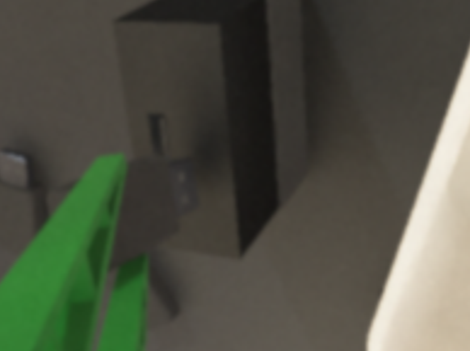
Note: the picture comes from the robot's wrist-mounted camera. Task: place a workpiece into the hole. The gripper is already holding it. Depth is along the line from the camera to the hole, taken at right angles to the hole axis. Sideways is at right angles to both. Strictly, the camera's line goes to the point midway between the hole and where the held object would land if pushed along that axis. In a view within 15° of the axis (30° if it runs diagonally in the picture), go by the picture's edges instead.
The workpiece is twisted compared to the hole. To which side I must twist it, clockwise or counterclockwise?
Clockwise
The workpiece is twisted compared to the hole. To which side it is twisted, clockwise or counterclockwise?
Counterclockwise
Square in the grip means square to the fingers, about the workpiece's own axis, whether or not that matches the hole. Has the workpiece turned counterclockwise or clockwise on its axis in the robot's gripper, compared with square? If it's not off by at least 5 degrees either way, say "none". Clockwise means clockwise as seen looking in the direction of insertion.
counterclockwise
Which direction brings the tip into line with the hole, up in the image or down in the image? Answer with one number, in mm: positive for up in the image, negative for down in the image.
+13
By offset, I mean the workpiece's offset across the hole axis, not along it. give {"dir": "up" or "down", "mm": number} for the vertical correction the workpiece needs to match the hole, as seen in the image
{"dir": "up", "mm": 13}
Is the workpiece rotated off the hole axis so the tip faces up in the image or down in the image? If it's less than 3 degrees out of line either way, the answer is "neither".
down
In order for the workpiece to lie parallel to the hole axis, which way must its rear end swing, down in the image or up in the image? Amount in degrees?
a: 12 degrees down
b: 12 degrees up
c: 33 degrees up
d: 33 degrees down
a
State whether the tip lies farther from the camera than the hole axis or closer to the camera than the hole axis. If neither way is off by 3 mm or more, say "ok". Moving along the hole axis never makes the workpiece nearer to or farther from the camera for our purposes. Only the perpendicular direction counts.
ok
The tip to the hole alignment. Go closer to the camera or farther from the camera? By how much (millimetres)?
farther, 1 mm
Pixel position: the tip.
(188, 182)
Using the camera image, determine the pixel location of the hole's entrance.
(159, 137)
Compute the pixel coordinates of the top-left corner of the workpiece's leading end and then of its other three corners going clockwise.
(176, 158), (192, 157), (200, 206), (185, 207)
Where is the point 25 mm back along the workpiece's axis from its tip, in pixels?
(123, 211)
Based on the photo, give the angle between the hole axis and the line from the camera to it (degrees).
38 degrees
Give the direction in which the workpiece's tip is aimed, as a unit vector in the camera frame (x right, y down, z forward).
[0.52, -0.26, 0.81]
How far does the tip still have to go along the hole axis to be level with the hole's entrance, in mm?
4 mm
